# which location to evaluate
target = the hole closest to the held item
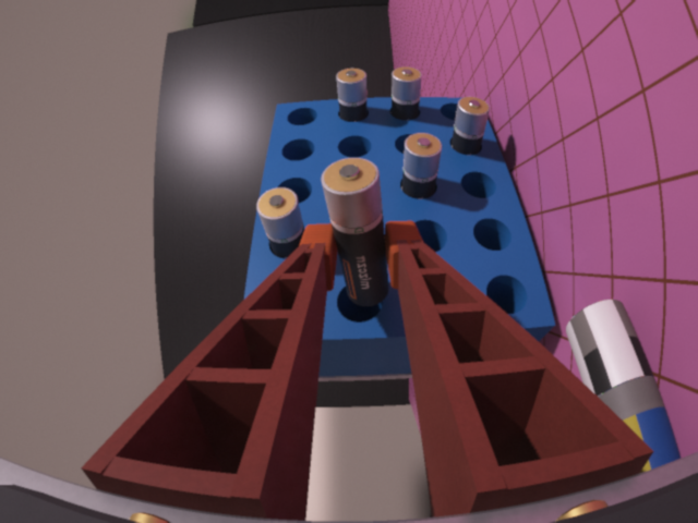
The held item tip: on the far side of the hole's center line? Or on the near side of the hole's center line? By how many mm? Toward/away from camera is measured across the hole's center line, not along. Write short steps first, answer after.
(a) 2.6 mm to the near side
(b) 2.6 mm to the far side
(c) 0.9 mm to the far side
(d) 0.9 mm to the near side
Leading end at (368, 289), hole at (359, 301)
Gap along the axis ≈ 3.9 mm
Pushed straight in, it lands at (368, 294)
Its miss has a component of 6.6 px to the far side
Scale that way ≈ 2.56 px/mm
Offset = 6.6 / 2.56 = 2.6 mm
=> b

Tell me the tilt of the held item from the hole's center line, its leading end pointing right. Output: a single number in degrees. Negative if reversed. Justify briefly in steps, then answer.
Leading end at (368, 289)
50 mm back along its center line: (349, 174)
If it were straight, that would be at (365, 188)
The difference has a component of 15.0 px left
At about 4.18 px/mm, that's 15.0 / 4.18 = 3.6 mm
Its rear end leans asin(3.6 / 50) = 4° that way, so its leading end points right
=> 4

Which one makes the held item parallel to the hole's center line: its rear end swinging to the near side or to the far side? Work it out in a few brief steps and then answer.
Leading end at (368, 289)
50 mm back along its center line: (349, 174)
If it were straight, that would be at (365, 188)
The difference has a component of 16.5 px to the far side
At about 2.99 px/mm, that's 16.5 / 2.99 = 5.5 mm
Its rear end leans asin(5.5 / 50) = 6° that way, so its leading end points to the near side
=> near side

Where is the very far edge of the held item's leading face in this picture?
(367, 272)

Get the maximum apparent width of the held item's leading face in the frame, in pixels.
42 px

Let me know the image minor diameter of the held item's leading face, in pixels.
34 px

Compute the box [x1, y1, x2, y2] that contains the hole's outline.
[336, 281, 382, 322]

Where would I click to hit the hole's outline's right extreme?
(382, 300)

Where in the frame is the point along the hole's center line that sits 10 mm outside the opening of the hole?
(358, 287)

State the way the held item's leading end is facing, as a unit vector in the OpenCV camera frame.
[0.13, 0.62, 0.78]

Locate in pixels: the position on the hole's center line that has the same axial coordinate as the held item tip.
(359, 296)

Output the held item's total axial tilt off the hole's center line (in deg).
8°
